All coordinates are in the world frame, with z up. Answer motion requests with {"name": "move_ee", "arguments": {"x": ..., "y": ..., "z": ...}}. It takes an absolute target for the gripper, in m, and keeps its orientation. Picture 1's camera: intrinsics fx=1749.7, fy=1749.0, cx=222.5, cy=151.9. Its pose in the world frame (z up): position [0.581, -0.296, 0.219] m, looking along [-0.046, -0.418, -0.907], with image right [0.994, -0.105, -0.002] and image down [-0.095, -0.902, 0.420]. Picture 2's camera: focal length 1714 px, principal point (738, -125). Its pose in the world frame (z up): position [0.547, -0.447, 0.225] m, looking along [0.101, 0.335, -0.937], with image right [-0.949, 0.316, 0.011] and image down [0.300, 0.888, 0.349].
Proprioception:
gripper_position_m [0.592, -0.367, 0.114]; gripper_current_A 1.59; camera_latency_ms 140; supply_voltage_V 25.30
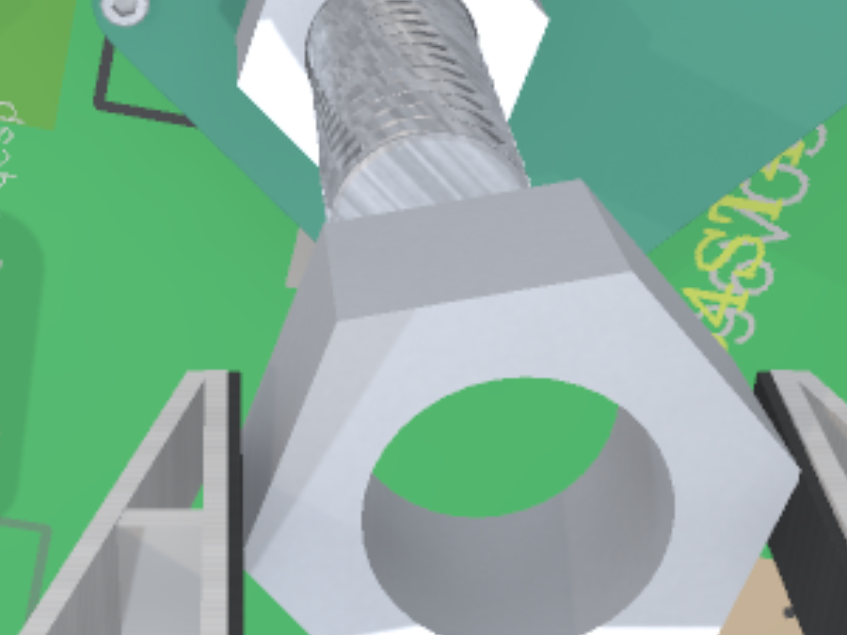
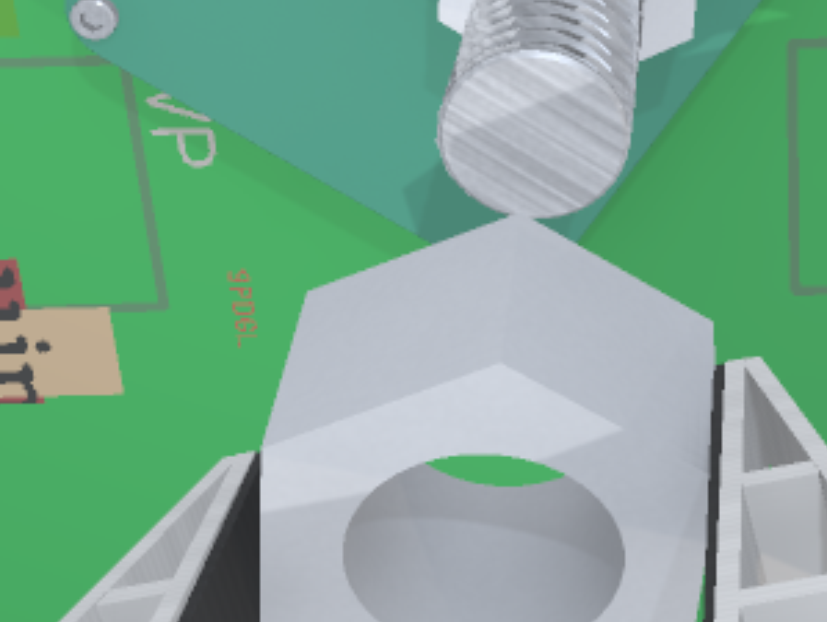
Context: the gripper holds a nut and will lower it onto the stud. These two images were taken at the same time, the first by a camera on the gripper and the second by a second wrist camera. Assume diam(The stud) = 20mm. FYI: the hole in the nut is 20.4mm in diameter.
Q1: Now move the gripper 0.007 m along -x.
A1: {"name": "move_ee", "arguments": {"x": 0.585, "y": -0.367, "z": 0.114}}
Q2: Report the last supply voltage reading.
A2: 25.30 V
